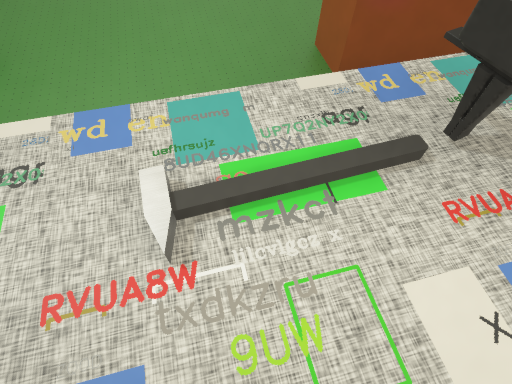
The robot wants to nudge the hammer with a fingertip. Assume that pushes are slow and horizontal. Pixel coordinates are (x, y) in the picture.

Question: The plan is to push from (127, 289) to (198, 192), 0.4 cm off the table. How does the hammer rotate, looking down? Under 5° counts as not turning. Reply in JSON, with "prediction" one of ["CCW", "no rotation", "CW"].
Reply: {"prediction": "CCW"}
